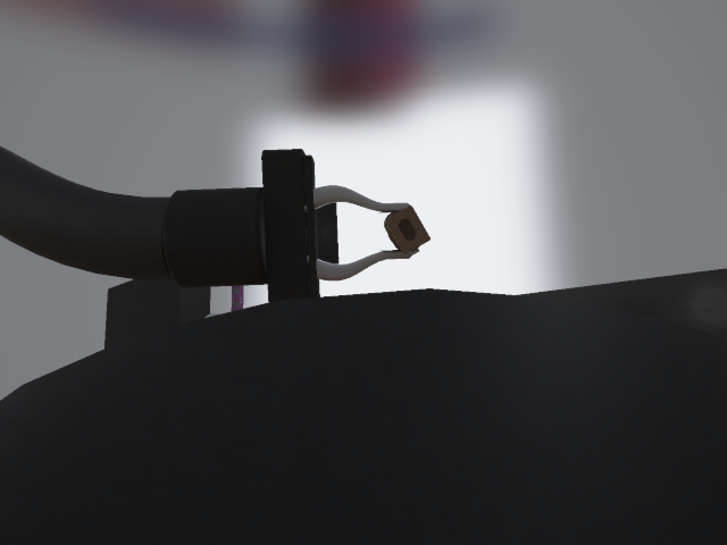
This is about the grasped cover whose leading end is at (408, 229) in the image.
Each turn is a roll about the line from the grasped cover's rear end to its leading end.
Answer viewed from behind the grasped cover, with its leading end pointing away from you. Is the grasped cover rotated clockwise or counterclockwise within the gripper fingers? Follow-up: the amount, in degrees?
Clockwise, 27.8°
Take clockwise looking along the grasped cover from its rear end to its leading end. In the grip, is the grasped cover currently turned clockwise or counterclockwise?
Clockwise
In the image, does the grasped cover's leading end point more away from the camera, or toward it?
Toward
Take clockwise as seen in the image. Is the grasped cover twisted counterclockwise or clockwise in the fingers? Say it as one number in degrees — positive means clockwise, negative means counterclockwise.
-27.8
